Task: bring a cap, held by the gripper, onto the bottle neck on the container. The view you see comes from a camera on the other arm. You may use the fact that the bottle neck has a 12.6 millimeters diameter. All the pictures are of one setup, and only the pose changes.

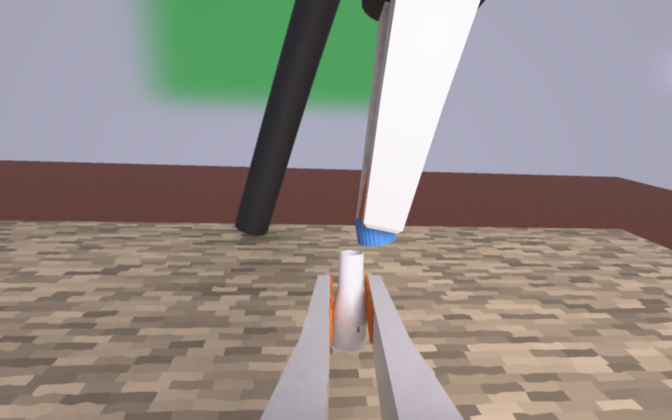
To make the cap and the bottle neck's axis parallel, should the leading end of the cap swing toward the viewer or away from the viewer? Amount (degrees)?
toward, 4.5 degrees
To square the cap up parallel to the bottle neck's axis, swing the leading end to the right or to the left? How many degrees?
left, 10.6 degrees

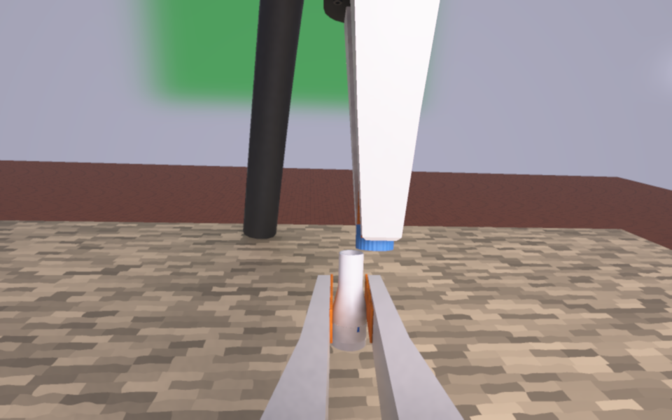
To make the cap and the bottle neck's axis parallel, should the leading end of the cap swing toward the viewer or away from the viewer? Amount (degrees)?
away, 4.8 degrees
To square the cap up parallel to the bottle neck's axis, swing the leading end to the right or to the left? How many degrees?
left, 0.9 degrees

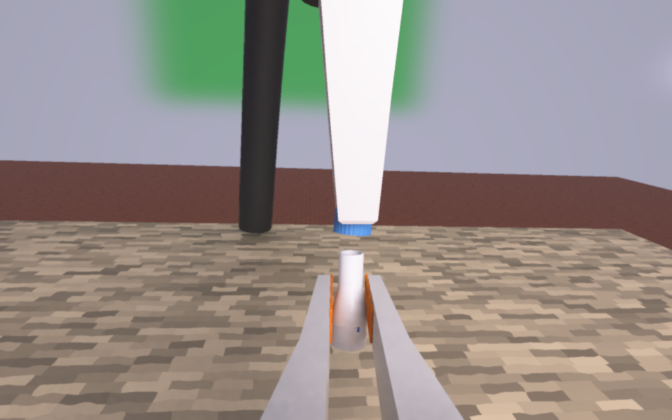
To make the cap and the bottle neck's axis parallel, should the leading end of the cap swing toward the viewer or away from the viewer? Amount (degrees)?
away, 1.8 degrees
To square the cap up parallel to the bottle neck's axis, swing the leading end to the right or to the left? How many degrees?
right, 3.1 degrees

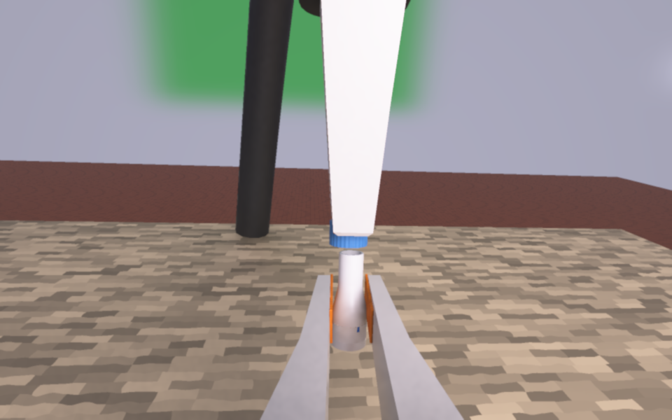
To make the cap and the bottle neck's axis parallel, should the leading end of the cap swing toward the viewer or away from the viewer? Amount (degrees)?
0.0 degrees
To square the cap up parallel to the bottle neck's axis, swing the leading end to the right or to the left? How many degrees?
0.0 degrees

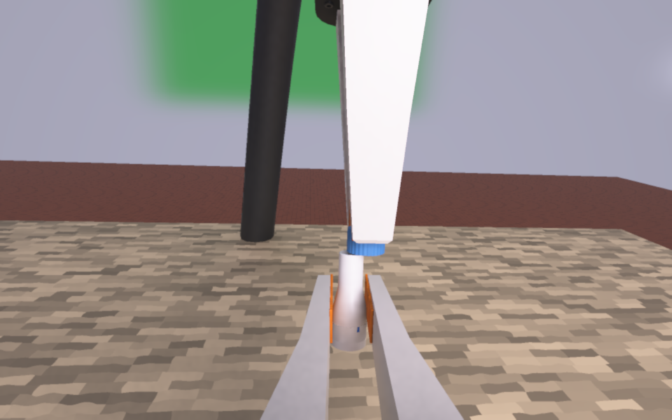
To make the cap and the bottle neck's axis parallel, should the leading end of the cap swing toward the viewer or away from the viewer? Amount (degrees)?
toward, 1.5 degrees
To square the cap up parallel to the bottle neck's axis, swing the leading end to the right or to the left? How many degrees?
right, 0.2 degrees

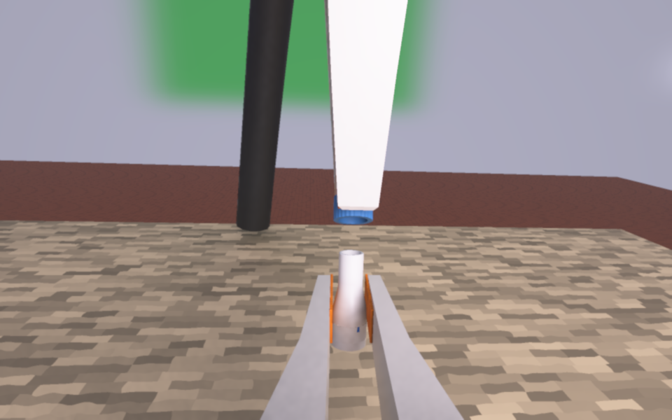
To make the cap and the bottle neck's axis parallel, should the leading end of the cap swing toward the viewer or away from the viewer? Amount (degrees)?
away, 20.9 degrees
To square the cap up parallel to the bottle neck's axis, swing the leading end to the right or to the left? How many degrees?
left, 1.9 degrees

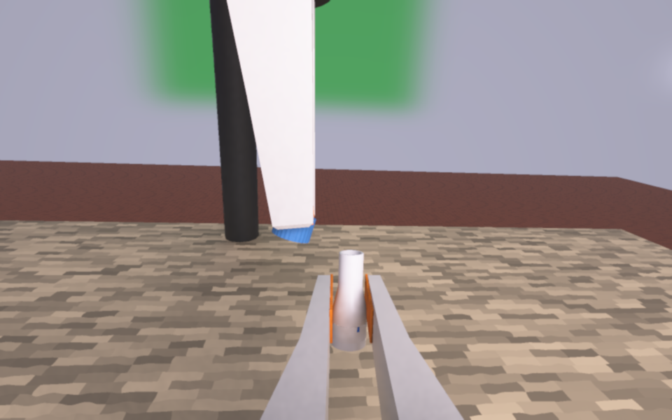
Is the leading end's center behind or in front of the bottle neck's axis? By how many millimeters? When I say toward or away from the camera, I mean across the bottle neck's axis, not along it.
in front, 1.7 mm
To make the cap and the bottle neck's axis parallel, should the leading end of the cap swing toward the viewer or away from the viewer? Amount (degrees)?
toward, 0.7 degrees
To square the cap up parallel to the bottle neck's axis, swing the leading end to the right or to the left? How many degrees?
right, 15.8 degrees

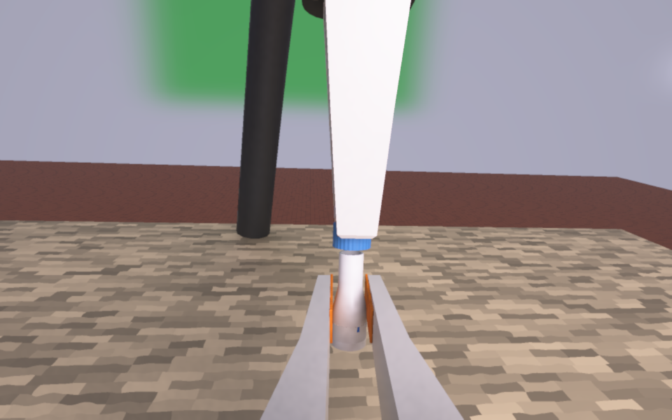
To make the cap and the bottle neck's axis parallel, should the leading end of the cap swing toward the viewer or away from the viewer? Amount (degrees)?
0.0 degrees
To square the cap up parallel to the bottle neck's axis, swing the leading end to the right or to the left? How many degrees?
0.0 degrees
